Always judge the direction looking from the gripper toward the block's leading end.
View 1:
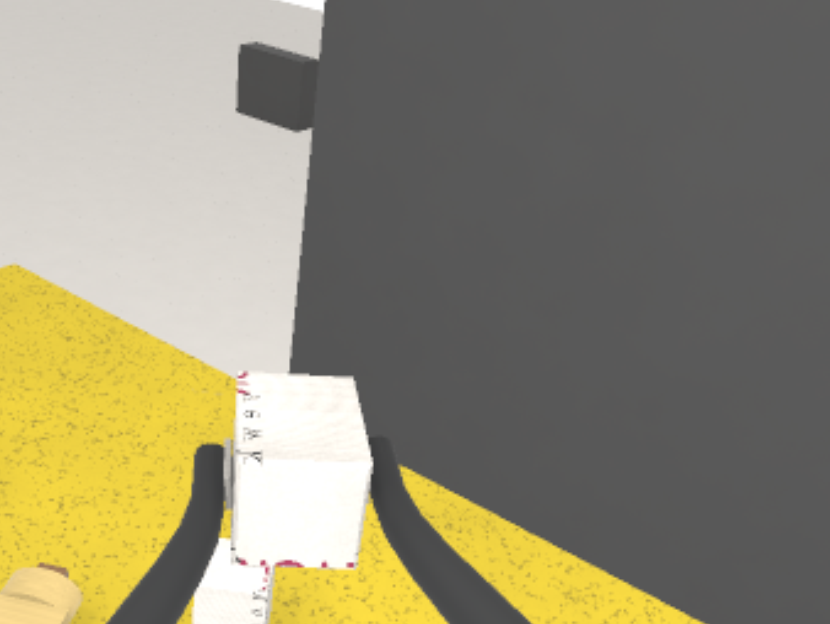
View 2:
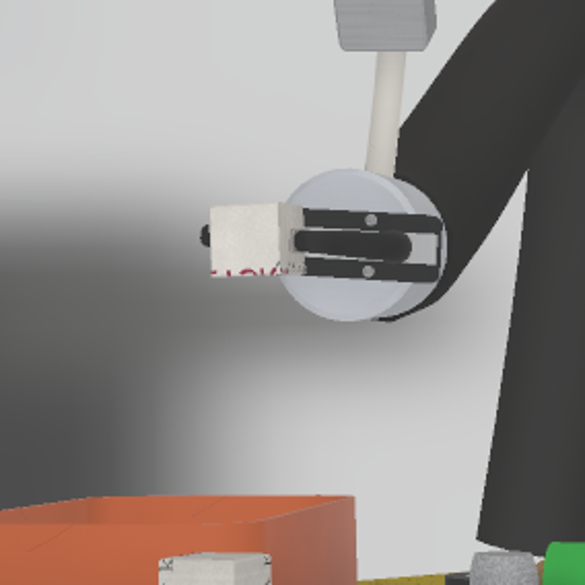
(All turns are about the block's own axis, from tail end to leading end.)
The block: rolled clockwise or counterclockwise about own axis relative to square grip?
Clockwise
